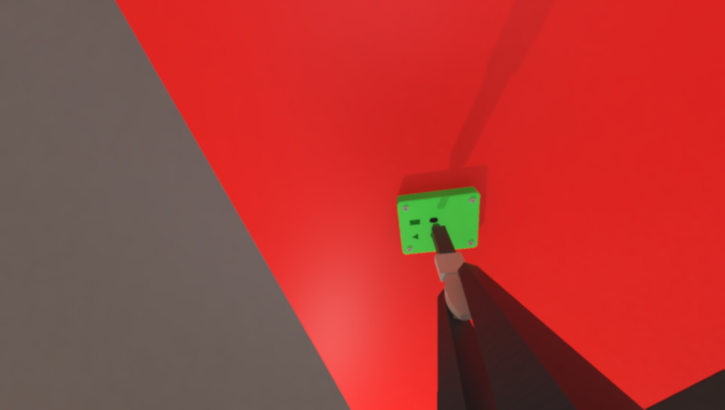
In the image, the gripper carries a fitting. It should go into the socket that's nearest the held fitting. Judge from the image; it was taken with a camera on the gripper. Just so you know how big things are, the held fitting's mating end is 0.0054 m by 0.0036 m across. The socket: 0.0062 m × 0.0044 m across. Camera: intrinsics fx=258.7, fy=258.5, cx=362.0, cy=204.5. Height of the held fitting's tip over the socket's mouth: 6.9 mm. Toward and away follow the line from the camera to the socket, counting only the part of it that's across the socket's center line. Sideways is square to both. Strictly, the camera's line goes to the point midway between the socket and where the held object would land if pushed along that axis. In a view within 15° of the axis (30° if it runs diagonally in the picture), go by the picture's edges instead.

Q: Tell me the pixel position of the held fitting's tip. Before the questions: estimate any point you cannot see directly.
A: x=435, y=225
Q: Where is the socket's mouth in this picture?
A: x=433, y=220
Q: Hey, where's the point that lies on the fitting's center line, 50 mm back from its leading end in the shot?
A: x=454, y=274
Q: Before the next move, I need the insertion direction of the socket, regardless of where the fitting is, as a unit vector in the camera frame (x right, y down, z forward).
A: [0.05, -0.48, 0.88]
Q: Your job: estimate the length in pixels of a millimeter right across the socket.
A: 1.4
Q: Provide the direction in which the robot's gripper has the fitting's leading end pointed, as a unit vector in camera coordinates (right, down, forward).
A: [0.05, -0.48, 0.88]
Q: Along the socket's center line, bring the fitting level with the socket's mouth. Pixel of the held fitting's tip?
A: x=434, y=220
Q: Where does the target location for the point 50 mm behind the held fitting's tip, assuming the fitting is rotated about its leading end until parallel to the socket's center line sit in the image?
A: x=454, y=274
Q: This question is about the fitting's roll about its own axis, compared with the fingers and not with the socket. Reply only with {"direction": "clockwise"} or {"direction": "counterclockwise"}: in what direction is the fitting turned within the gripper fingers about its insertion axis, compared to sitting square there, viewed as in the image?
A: {"direction": "counterclockwise"}
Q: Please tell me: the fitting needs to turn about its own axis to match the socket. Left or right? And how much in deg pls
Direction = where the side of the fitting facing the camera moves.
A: Unclear from this view: somewhere between 16° left and 23° right. A closer look or another angle would help.
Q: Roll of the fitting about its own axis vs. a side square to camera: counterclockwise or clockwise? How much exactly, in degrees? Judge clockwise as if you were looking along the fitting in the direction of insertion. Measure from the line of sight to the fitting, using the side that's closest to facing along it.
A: Can't tell exactly from this view: somewhere between 21° clockwise and 18° counterclockwise. I'd look again from closer, or from another side.
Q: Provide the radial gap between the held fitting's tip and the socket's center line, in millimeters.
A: 0.2 mm
